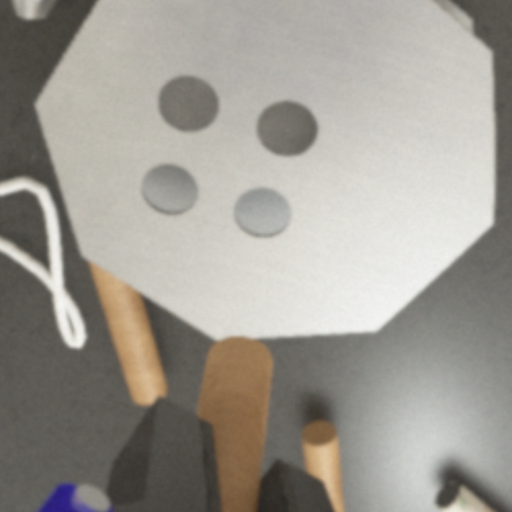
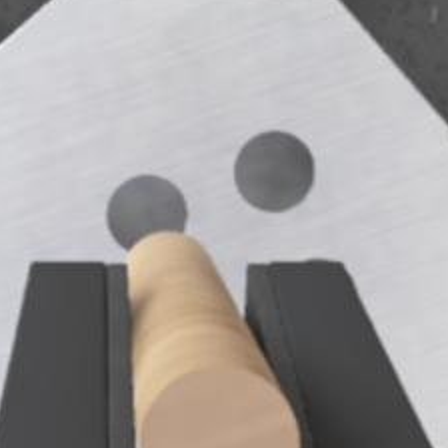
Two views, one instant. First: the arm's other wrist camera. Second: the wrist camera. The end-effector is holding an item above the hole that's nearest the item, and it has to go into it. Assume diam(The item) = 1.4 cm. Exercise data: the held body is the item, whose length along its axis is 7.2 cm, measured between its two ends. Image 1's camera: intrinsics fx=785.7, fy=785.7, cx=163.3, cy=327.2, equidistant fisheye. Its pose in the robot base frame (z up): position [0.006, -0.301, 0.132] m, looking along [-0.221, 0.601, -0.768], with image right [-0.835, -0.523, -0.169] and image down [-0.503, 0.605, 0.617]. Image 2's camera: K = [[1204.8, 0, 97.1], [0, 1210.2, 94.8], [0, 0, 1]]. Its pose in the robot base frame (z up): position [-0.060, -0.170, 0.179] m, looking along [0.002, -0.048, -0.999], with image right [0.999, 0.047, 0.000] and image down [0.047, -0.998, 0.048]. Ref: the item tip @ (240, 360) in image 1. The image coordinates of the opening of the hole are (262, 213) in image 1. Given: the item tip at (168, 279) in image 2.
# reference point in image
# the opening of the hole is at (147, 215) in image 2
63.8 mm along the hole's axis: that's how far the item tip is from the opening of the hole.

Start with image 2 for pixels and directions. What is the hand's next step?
It's lined up and straight, so push it straight in.
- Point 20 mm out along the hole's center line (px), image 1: (257, 251)
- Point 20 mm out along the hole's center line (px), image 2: (151, 231)
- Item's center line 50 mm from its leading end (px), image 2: (197, 374)
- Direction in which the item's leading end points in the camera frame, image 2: [0.00, -0.05, 1.00]
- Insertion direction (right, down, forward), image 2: [0.00, -0.05, 1.00]
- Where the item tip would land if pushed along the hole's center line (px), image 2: (149, 215)
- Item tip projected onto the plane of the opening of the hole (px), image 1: (260, 212)
